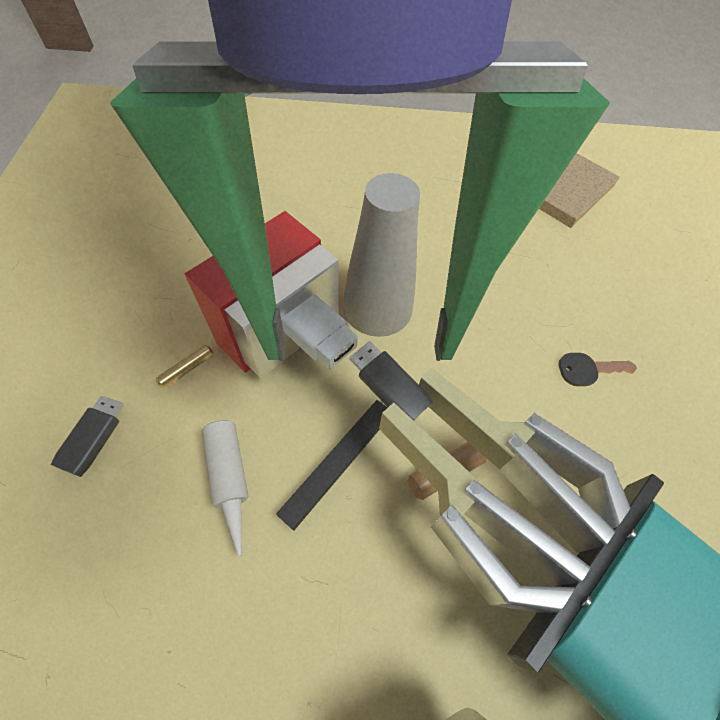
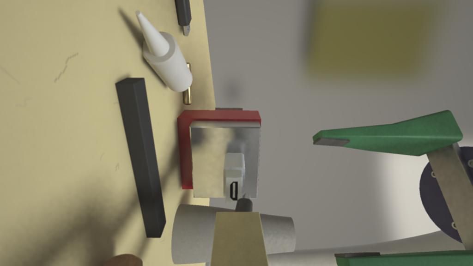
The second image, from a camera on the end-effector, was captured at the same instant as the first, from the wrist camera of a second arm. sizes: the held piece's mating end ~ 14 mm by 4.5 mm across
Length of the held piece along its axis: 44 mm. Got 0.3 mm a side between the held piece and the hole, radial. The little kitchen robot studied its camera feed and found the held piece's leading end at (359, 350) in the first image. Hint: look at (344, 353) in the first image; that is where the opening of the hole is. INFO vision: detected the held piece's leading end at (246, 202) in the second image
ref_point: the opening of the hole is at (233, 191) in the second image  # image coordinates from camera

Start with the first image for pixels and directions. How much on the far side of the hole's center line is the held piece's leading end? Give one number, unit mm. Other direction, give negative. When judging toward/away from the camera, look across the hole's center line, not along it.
-6.0
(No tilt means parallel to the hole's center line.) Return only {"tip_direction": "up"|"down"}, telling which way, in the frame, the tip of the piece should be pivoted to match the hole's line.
{"tip_direction": "down"}
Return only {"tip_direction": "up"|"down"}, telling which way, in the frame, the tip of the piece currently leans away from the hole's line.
{"tip_direction": "up"}
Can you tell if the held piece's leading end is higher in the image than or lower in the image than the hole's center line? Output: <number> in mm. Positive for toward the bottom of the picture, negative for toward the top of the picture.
-6.3
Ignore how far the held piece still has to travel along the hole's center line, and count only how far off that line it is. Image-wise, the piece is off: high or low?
High
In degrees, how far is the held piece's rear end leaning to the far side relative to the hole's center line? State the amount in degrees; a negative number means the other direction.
7.7
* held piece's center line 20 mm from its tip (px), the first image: (386, 378)
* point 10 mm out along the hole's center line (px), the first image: (357, 365)
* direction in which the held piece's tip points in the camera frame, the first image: [-0.68, -0.71, 0.19]
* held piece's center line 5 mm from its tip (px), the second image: (245, 207)
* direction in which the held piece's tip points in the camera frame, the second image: [0.15, -0.31, 0.94]
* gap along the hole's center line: 7.2 mm
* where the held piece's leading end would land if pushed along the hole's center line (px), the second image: (245, 195)
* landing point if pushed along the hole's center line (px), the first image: (349, 341)
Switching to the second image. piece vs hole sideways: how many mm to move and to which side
7.8 mm, left
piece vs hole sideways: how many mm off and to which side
7.8 mm, right
